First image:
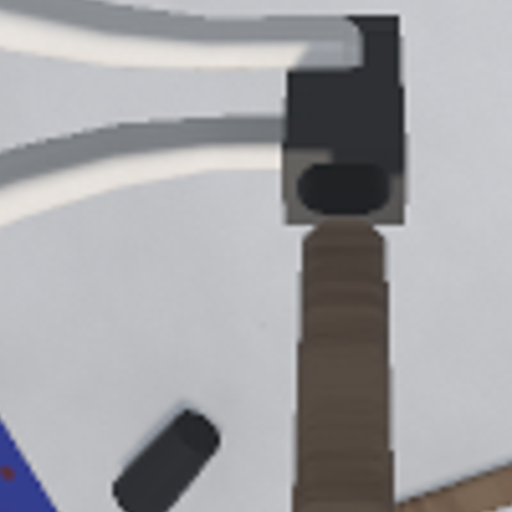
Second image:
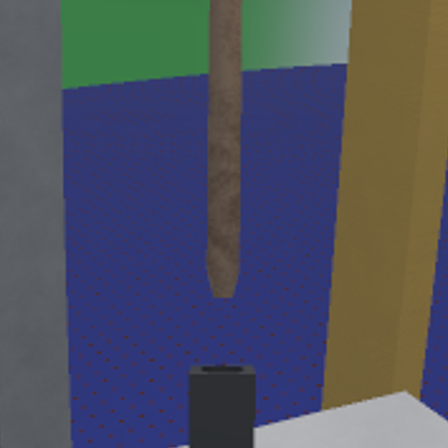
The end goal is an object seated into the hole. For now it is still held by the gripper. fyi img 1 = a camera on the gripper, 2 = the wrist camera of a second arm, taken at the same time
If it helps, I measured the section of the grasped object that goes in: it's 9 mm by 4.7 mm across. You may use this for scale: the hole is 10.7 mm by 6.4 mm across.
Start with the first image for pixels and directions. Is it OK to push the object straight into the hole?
Yes. It's lined up and straight, so guide it straight in.
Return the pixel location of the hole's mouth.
[344, 188]
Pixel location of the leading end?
[344, 229]
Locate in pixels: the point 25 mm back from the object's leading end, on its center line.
[343, 339]
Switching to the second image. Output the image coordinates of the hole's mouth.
[222, 369]
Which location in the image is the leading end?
[222, 296]
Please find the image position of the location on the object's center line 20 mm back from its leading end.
[224, 159]
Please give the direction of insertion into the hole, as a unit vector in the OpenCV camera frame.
[-0.01, 0.97, 0.23]
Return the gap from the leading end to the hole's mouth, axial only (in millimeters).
10.6 mm
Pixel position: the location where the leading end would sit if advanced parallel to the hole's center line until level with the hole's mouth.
[222, 369]
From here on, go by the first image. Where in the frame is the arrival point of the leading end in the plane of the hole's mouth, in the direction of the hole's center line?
[344, 188]
